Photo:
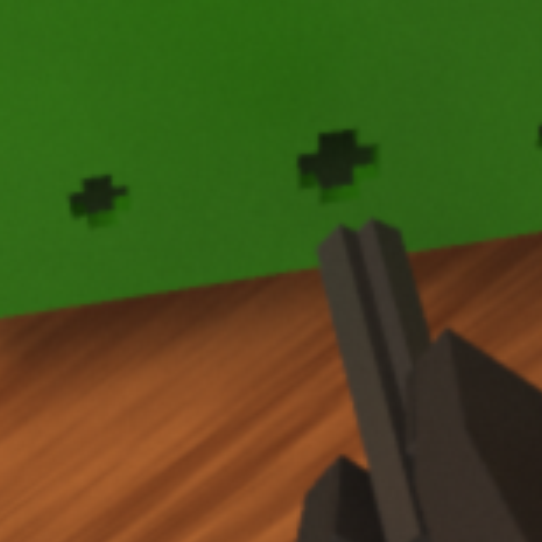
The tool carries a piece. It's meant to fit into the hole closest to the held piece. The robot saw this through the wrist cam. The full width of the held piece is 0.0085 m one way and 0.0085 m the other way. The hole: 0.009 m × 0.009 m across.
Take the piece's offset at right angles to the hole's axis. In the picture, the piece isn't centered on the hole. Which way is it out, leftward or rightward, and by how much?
Leftward, 1.5 mm

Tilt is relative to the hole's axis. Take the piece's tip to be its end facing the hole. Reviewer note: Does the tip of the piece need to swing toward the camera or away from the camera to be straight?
The tip needs to swing 10° away from the camera.

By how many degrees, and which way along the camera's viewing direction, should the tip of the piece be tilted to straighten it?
10° away from the camera

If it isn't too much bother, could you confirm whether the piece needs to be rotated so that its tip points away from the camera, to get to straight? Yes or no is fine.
Yes

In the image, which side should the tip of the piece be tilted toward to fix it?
Left

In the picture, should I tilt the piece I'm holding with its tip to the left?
Yes

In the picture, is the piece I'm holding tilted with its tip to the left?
No
